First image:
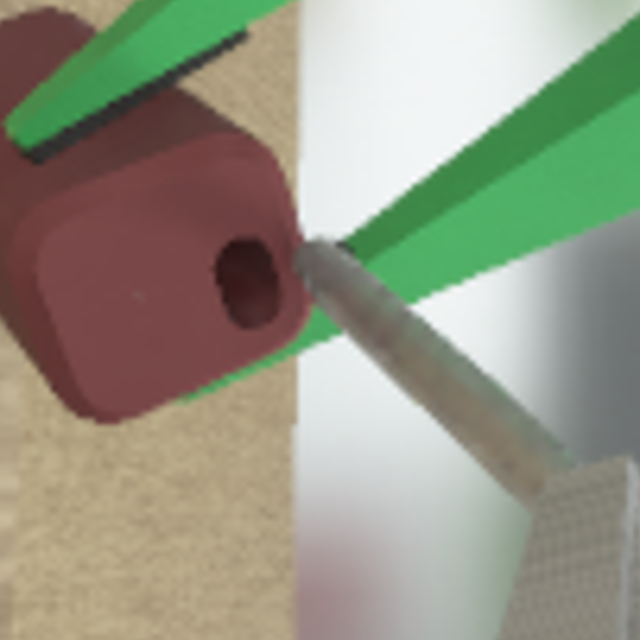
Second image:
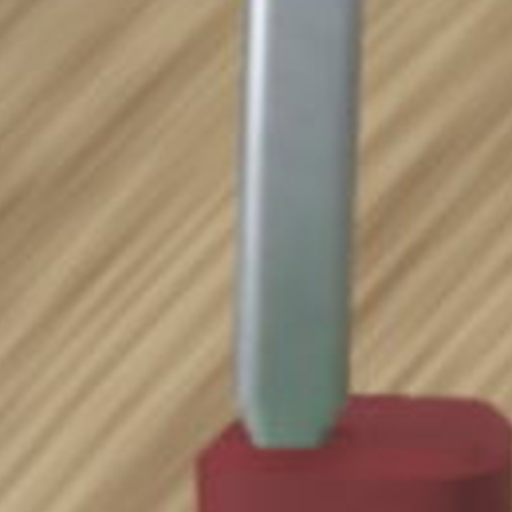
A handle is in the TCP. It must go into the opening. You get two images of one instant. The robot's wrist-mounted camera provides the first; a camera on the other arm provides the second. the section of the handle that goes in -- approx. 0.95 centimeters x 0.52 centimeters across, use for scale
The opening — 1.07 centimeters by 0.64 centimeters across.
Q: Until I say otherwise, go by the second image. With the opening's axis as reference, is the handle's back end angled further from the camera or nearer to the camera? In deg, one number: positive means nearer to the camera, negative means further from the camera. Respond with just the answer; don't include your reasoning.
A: -3

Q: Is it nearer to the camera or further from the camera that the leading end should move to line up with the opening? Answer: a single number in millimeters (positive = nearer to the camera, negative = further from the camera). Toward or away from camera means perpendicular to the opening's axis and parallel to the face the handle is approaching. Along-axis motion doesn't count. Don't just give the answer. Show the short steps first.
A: The second image: leading end at (289, 444), opening at (315, 431)
The first image: leading end at (314, 263), opening at (249, 283)
Let g be the gap along the axis, d the offset away from the second image's camera, and s the offset to the right in the second image
s ≈ -2.2 mm
In the second image it looks -1.0 mm out along the axis: 0.98 g + 0.19 d = -1.0
In the first image it looks -6.1 mm across the axis (down is positive): 0.96 d - 0.27 s = -6.1
Solving: g = 0.3 mm, d = -7.0 mm
=> -7.0

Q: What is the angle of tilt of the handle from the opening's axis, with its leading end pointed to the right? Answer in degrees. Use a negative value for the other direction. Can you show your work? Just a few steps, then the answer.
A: Leading end at (289, 444)
30 mm back along its center line: (301, 68)
If it were straight, that would be at (285, 67)
The difference has a component of 16.2 px to the right
At about 12.81 px/mm, that's 16.2 / 12.81 = 1.3 mm
Its back end leans asin(1.3 / 30) = 2° that way, so its leading end points to the left
=> -2

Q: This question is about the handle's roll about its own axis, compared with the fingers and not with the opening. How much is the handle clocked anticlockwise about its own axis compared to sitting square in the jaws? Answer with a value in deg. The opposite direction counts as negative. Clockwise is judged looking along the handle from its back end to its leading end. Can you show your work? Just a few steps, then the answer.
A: Across its leading end, its midline runs from (254, 443) to (323, 445)
Square in the fingers, that would run from (254, 443) to (324, 445)
So it's rolled about 0°
=> 0

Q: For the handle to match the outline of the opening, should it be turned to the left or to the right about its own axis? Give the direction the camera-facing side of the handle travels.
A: left

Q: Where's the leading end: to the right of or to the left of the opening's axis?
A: left

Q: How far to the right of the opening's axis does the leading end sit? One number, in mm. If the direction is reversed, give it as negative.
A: -2.2

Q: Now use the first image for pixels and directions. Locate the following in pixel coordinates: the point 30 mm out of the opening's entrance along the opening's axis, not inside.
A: (371, 392)

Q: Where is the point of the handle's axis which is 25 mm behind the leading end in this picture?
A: (404, 346)

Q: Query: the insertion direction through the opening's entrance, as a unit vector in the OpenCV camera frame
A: [-0.56, -0.27, 0.78]

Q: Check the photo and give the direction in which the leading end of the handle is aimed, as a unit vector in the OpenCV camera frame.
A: [-0.51, -0.26, 0.82]

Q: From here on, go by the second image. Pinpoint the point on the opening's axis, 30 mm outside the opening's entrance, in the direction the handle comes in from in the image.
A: (312, 73)

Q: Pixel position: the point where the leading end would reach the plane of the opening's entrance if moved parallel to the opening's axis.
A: (289, 448)

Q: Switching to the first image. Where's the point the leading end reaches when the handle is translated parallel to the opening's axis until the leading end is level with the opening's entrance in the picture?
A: (313, 262)

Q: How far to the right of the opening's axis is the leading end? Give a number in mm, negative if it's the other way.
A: +7.2

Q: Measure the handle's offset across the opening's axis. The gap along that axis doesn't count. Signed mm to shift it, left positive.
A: 7.2 mm
